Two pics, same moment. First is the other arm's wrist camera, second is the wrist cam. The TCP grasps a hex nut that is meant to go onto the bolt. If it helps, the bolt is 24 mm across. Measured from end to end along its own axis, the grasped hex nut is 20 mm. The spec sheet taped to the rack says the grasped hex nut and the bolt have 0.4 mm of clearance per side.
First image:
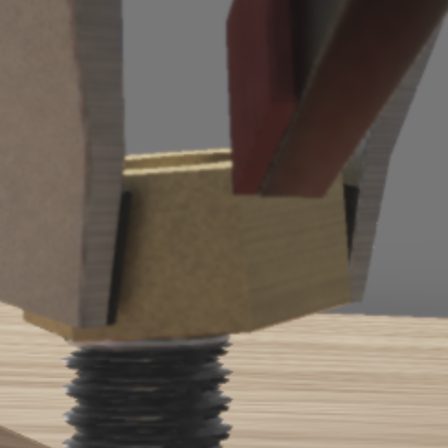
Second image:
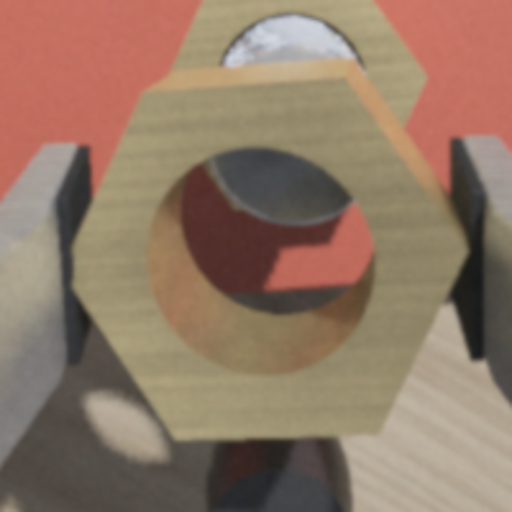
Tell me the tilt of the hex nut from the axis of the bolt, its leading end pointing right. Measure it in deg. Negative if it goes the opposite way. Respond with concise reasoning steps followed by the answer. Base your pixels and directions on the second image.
Leading end at [277, 216]
20 mm back along its center line: [259, 260]
If it were straight, that would be at [278, 262]
The difference has a component of 18.7 px left
At about 9.24 px/mm, that's 18.7 / 9.24 = 2.0 mm
Its rear end leans asin(2.0 / 20) = 6° that way, so its leading end points right
Answer: 6
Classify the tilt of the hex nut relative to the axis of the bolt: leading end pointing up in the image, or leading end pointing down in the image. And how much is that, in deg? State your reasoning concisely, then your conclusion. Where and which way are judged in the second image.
Leading end at [277, 216]
20 mm back along its center line: [259, 260]
If it were straight, that would be at [278, 262]
The difference has a component of 1.1 px up in the image
At about 9.14 px/mm, that's 1.1 / 9.14 = 0.1 mm
Its rear end leans asin(0.1 / 20) = 0° that way
Answer: 0°
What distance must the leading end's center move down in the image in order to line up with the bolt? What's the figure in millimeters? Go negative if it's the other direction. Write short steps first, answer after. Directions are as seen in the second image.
Leading end at [277, 216], bolt at [295, 136]
Gap along the axis ≈ 2.8 mm
Pushed straight on, it lands at [277, 210]
Its miss has a component of 74.3 px down in the image
Scale that way ≈ 7.8 px/mm
Offset = 74.3 / 7.8 = 9.5 mm
Answer: -9.5
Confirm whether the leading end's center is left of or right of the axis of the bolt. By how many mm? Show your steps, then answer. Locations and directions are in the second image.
Leading end at [277, 216], bolt at [295, 136]
Gap along the axis ≈ 2.8 mm
Pushed straight on, it lands at [277, 210]
Its miss has a component of 17.4 px left
Scale that way ≈ 7.88 px/mm
Offset = 17.4 / 7.88 = 2.2 mm
Answer: left, 2.2 mm
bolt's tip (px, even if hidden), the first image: [147, 328]
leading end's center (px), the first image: [185, 313]
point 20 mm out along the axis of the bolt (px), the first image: [146, 183]
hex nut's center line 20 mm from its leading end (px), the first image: [173, 164]
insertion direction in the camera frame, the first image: [0.00, 1.00, -0.01]
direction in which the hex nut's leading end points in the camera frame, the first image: [0.08, 1.00, 0.06]
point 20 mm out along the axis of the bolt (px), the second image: [298, 169]
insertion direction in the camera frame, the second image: [0.07, -0.03, 1.00]
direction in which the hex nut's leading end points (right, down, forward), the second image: [0.17, -0.03, 0.99]
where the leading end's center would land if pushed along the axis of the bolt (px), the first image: [185, 334]
